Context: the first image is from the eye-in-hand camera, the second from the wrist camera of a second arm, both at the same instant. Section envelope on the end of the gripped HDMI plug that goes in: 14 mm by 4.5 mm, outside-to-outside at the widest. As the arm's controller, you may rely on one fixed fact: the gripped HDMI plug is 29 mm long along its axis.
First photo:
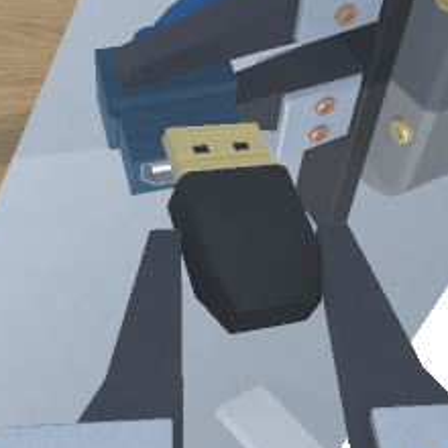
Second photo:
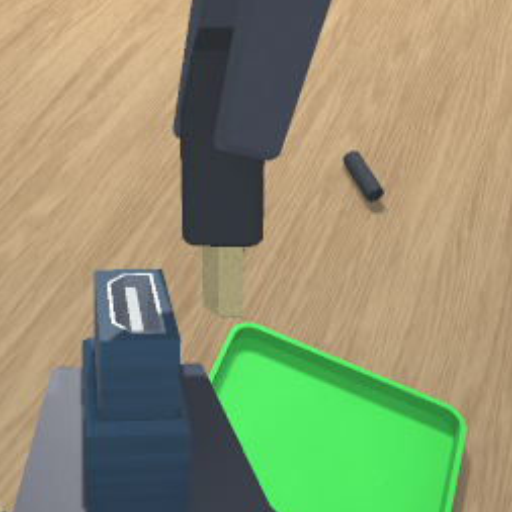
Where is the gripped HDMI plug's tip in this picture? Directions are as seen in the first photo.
(208, 133)
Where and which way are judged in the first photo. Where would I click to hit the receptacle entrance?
(189, 167)
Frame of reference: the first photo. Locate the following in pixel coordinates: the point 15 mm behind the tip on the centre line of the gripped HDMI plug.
(240, 221)
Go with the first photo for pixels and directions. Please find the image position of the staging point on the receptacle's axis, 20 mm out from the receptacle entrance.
(224, 278)
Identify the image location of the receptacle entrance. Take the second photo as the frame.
(133, 301)
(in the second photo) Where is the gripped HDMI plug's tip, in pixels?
(224, 287)
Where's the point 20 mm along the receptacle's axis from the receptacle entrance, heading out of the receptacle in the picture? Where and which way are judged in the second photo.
(137, 138)
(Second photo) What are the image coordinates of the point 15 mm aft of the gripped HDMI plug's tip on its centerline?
(224, 167)
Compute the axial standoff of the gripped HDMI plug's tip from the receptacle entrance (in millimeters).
2
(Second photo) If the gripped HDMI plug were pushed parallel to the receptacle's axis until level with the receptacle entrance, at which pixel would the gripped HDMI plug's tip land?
(223, 306)
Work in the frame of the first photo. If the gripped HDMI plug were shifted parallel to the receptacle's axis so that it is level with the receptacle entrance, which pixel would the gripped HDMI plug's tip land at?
(203, 121)
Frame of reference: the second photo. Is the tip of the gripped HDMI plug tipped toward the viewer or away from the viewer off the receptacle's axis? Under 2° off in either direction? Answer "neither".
away
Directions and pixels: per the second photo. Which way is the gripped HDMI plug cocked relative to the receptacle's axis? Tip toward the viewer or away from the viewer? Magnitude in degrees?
3° away
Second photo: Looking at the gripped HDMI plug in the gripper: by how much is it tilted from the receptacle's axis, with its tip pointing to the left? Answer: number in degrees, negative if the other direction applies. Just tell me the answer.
-4
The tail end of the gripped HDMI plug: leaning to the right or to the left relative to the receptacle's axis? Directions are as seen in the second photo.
left
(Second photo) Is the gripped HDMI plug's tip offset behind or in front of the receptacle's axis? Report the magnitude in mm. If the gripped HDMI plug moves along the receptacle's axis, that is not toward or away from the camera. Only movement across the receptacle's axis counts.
0 mm
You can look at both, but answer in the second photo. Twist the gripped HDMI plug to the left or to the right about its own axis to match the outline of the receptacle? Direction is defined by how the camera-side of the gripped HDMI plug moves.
right
